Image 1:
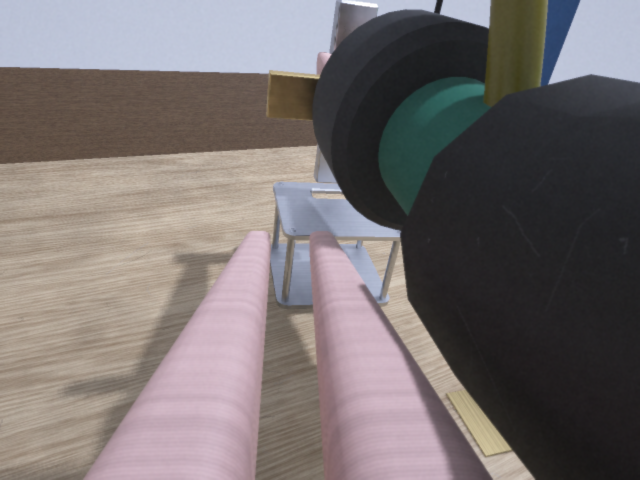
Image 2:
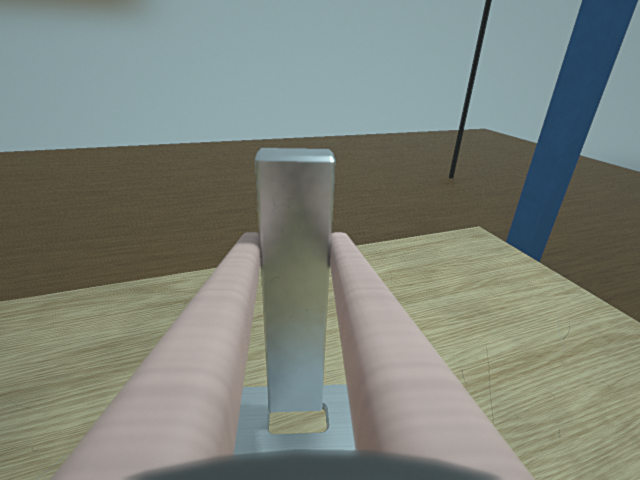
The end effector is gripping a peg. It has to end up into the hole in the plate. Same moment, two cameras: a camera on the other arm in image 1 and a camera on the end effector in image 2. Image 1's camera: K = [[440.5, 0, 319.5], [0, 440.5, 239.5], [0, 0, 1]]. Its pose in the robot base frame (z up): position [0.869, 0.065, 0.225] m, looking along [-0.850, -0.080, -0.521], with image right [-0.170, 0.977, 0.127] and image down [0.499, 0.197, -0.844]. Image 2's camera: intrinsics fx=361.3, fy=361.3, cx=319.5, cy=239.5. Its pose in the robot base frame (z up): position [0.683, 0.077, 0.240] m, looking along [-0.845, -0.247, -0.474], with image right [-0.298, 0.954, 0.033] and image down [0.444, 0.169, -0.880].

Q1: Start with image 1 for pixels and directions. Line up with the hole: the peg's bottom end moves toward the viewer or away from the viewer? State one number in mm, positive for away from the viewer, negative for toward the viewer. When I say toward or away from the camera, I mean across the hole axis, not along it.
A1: 0
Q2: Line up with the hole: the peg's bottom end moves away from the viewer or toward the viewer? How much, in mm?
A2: 0 mm
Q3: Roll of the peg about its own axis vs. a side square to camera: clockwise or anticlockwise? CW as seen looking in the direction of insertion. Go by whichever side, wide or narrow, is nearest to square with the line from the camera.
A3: anticlockwise
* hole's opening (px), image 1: (329, 193)
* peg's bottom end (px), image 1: (330, 180)
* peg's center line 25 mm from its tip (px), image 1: (335, 146)
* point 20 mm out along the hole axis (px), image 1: (333, 168)
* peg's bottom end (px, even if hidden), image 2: (295, 402)
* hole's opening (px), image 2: (297, 417)
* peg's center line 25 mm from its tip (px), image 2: (295, 362)
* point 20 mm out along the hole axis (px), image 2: (298, 387)
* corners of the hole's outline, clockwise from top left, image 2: (270, 405), (325, 403), (327, 430), (268, 432)
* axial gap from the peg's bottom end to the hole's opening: 10 mm
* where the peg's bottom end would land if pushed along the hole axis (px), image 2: (295, 417)
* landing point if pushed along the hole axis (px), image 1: (328, 193)
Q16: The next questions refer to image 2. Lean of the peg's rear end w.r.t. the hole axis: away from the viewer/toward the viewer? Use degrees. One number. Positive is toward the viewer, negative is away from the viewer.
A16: 0
